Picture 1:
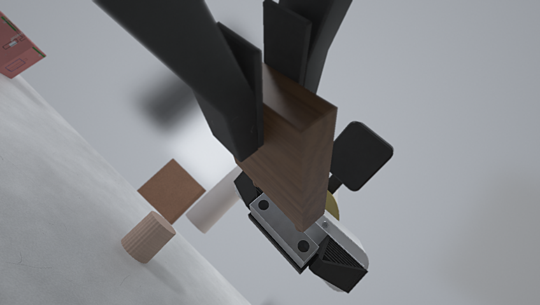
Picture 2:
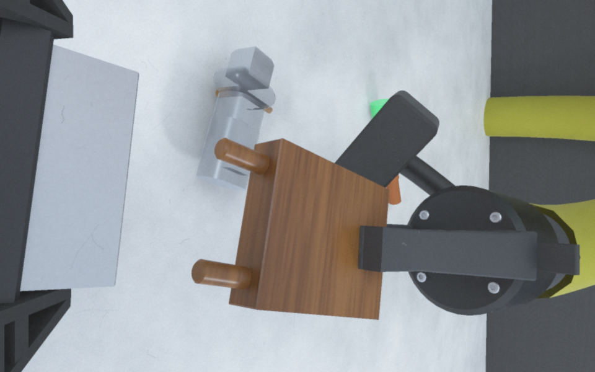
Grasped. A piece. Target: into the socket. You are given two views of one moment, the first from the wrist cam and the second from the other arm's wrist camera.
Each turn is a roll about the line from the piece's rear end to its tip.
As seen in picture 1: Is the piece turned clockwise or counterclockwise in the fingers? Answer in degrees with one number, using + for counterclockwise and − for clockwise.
-3.4
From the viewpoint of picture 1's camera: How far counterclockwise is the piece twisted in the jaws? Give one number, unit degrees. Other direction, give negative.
-3.4
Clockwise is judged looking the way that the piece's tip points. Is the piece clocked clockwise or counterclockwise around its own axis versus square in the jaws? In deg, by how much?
Clockwise, 3.4 degrees
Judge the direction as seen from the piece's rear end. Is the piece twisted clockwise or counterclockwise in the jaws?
Clockwise
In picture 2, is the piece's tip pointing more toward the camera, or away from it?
Toward
